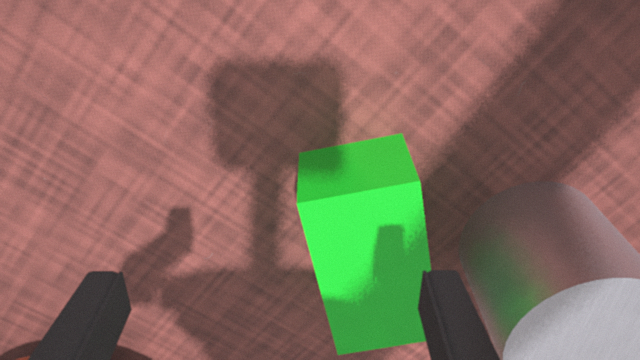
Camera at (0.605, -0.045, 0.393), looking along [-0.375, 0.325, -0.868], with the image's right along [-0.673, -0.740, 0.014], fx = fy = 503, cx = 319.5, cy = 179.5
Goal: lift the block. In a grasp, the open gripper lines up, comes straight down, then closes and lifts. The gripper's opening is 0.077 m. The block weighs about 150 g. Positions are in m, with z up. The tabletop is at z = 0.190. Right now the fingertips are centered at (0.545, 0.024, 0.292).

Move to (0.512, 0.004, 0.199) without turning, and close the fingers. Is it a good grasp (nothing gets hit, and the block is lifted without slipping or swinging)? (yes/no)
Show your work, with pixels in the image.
Open fingertips: (284, 162) and (461, 162)
Their height above the table: 0.009 m
Way in: clear.
The fingers overlap it by 0.033 m from their tips.
Width at the pads: 0.047 m
Once gripped, the pads press on it head-on.
Weight: about 150 g
Center of mass: (369, 246), 0.038 m horizontally from the middle of where it's gripped
The pads can hold that.
Answer: yes

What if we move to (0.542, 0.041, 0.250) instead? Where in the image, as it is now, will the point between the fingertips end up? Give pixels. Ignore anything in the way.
(253, 238)

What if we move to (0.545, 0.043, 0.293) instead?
(222, 331)

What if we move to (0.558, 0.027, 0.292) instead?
(228, 266)

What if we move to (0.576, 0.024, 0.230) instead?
(222, 117)

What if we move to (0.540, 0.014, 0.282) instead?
(311, 257)

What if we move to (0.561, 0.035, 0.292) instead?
(197, 276)

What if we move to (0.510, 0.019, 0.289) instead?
(371, 339)
